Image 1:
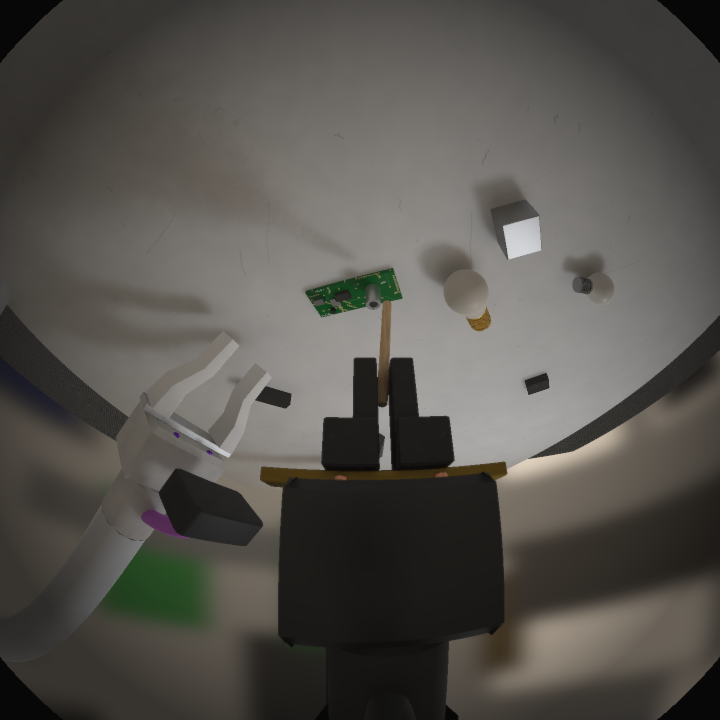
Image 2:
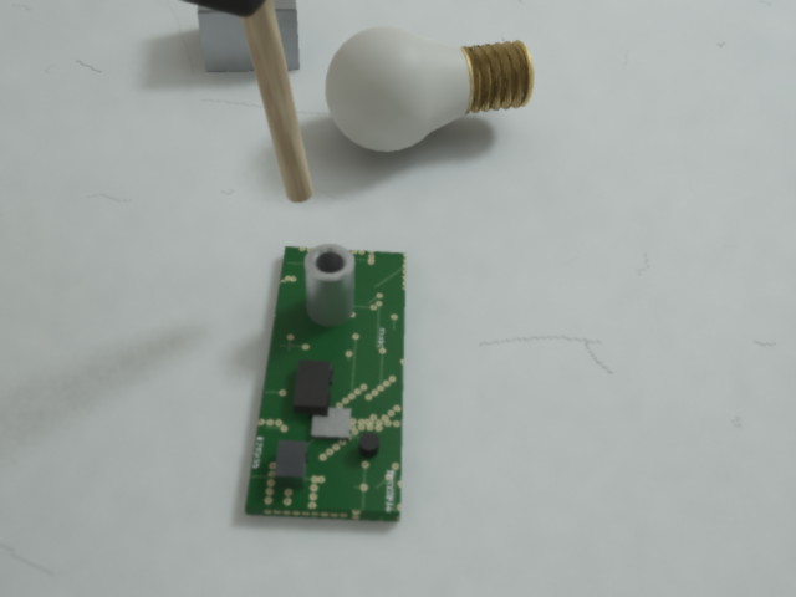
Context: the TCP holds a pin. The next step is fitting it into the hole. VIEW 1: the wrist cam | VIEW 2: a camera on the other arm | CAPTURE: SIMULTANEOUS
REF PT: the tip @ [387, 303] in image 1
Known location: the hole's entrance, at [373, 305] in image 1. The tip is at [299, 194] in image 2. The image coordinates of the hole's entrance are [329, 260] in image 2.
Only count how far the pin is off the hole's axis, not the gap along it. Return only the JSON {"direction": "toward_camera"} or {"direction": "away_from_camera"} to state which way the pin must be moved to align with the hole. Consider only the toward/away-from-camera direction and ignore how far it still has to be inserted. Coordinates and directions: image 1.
{"direction": "away_from_camera"}

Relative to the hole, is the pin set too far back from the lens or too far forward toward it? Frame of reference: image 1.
Too far forward toward the lens, 8.6 mm.

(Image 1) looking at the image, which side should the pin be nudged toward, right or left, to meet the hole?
left

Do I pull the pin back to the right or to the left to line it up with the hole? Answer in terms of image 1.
left

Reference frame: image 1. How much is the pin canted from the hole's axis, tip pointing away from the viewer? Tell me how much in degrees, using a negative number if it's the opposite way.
6

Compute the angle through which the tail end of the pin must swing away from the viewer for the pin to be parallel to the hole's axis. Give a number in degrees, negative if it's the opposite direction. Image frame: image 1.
6

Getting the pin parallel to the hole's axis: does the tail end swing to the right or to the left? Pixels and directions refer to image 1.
right

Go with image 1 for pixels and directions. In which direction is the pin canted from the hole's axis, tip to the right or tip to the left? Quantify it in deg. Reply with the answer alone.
right, 5 degrees
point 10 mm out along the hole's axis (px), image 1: [374, 316]
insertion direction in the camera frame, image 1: [0.00, -0.84, 0.55]
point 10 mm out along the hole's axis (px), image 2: [329, 224]
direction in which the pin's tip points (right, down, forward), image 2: [0.06, 0.58, 0.82]
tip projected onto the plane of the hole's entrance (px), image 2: [301, 221]
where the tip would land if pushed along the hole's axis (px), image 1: [386, 294]

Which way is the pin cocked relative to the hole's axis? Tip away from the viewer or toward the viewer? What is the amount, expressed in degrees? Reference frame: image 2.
away, 3 degrees

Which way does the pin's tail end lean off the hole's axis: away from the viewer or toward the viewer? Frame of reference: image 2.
toward

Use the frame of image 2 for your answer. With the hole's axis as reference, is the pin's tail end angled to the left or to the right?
left

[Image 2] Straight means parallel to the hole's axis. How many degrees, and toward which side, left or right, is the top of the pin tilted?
7 degrees, left
